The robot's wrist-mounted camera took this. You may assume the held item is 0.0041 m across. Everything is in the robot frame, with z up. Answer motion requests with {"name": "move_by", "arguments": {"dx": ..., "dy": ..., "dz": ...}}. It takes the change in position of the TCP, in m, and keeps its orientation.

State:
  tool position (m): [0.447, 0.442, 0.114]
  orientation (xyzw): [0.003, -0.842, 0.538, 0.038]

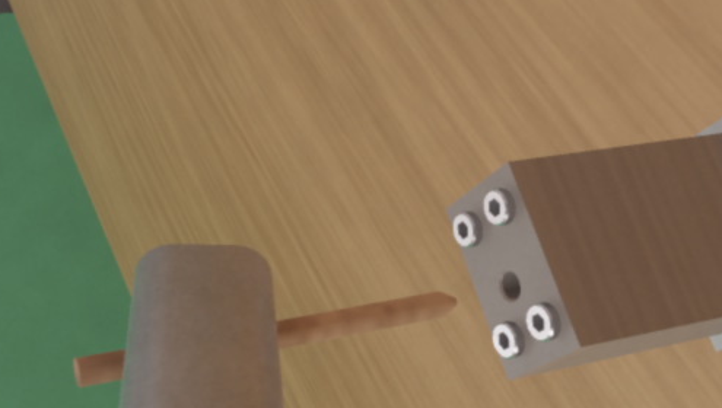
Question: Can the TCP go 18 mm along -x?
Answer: {"name": "move_by", "arguments": {"dx": -0.018, "dy": 0.000, "dz": 0.000}}
